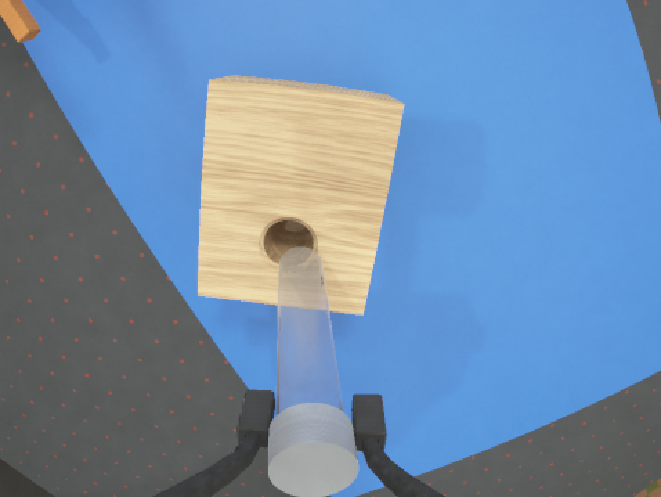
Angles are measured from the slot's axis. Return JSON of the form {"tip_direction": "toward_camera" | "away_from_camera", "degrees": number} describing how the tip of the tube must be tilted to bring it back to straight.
{"tip_direction": "away_from_camera", "degrees": 3.4}
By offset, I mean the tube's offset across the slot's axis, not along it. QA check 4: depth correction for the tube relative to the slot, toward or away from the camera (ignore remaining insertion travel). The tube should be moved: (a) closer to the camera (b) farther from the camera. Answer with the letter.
a
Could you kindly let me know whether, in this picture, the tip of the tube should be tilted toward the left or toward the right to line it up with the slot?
The tip should be tilted toward the right.
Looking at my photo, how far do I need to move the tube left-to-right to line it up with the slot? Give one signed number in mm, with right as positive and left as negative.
-6.3 mm
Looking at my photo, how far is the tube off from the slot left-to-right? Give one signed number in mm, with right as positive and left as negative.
+6.3 mm
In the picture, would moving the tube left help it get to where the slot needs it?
Yes
